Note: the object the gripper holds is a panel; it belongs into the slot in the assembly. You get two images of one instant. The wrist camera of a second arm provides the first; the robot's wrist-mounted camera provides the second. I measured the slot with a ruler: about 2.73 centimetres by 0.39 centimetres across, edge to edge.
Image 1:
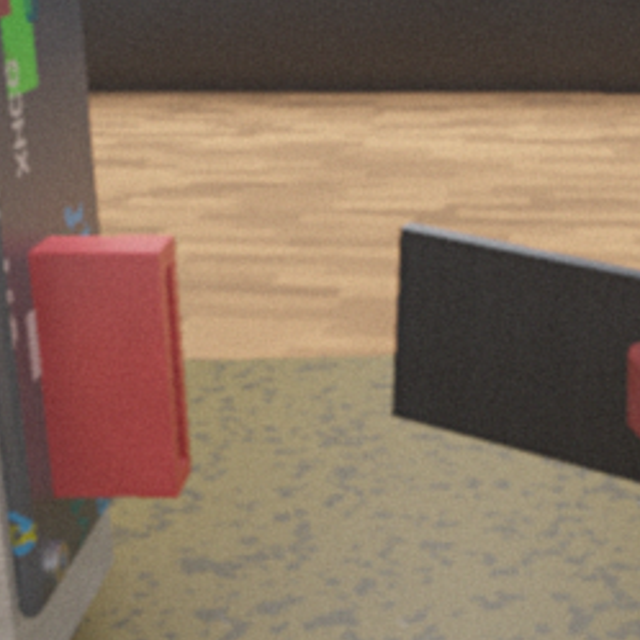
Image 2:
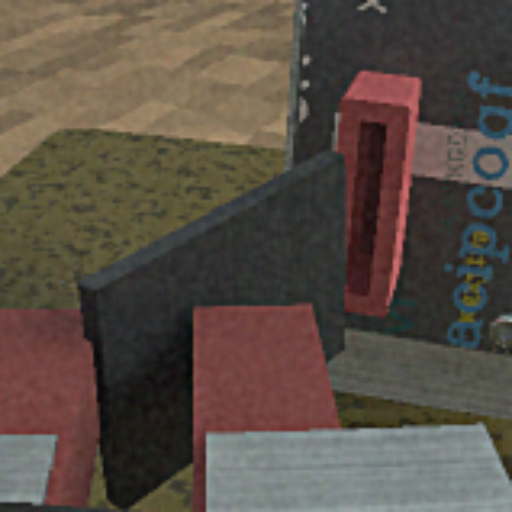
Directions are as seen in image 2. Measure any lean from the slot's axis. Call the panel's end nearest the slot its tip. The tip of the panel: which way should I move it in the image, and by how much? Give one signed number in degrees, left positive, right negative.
22.4°
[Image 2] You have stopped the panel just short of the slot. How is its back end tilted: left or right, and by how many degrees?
Left, 22.4°
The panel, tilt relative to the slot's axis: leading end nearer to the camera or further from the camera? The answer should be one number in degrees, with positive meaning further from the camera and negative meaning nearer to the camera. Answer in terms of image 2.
-13.0
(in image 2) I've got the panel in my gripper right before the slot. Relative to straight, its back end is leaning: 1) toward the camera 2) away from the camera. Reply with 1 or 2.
2
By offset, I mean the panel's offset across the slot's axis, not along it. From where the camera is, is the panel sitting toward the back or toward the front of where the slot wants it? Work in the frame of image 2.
front
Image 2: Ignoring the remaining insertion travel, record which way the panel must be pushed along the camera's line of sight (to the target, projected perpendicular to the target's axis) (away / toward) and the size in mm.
Away, 6 mm
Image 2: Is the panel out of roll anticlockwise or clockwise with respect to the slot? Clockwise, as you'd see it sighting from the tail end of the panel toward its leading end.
anticlockwise
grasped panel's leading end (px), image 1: (399, 321)
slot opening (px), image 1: (175, 367)
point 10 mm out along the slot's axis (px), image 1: (251, 367)
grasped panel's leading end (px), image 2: (337, 253)
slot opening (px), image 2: (365, 211)
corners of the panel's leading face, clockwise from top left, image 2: (328, 149), (346, 154), (345, 348), (329, 342)
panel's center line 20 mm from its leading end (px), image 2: (228, 324)
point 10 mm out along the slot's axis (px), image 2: (354, 237)
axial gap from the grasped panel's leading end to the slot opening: 29 mm
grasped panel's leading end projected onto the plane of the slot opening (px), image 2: (372, 172)
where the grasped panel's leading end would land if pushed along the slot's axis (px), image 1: (173, 322)
